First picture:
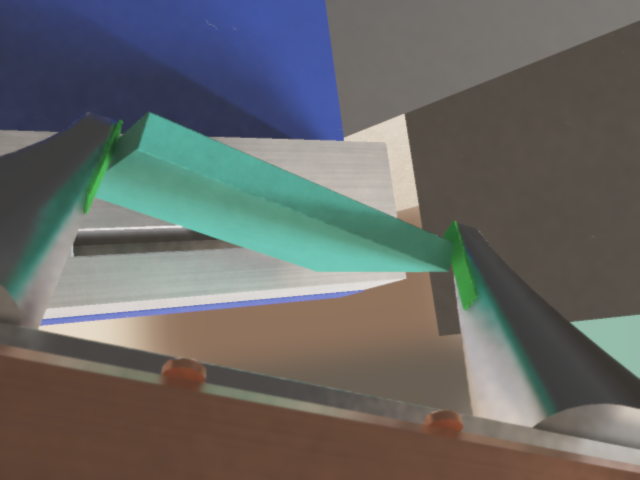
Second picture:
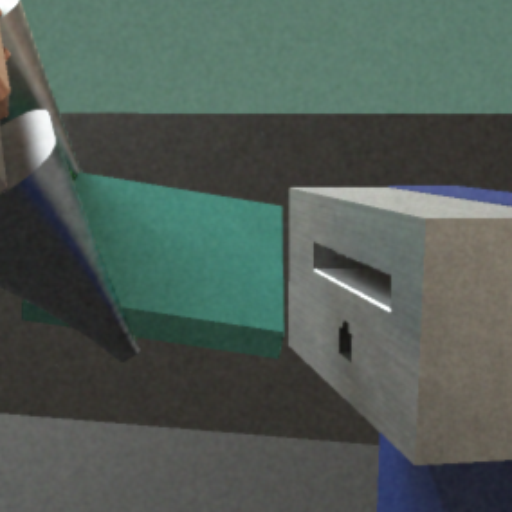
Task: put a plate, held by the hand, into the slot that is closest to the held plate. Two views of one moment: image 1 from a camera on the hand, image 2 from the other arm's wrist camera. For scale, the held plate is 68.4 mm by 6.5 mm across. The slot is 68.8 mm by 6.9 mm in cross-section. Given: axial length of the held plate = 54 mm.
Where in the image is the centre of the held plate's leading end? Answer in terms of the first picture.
[214, 224]
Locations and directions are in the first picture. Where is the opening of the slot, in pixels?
[201, 237]
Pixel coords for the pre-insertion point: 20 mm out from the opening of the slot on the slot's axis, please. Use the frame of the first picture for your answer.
[217, 222]
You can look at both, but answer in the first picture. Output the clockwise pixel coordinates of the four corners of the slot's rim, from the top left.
[72, 230], [309, 222], [311, 243], [73, 256]
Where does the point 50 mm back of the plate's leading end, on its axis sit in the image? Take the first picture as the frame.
[312, 205]
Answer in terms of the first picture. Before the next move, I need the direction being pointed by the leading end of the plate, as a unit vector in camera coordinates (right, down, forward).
[-0.53, 0.05, 0.85]
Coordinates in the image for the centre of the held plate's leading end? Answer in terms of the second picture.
[280, 273]
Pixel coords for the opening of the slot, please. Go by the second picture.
[347, 272]
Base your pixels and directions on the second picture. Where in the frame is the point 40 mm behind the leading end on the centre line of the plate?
[111, 246]
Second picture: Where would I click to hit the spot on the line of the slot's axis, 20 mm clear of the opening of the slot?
[265, 273]
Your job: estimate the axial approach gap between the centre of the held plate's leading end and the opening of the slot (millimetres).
16.2 mm
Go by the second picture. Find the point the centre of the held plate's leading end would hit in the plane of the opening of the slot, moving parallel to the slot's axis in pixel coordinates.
[347, 272]
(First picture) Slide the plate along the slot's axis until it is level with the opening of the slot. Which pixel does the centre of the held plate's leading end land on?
[201, 237]
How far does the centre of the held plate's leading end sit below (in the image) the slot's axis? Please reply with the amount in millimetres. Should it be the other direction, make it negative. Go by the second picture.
0.1
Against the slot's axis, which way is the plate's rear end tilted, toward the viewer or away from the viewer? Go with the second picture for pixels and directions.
away
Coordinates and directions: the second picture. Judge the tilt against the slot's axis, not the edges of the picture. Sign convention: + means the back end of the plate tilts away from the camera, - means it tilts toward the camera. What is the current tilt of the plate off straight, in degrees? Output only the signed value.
+7
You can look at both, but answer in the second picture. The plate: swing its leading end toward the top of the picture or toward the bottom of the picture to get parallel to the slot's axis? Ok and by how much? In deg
up, 10°
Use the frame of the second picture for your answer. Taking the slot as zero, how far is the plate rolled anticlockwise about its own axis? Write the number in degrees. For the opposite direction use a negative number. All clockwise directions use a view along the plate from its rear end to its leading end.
-19
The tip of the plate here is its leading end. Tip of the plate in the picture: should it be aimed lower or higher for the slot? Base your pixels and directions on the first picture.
lower
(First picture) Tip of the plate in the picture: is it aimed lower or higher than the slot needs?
higher
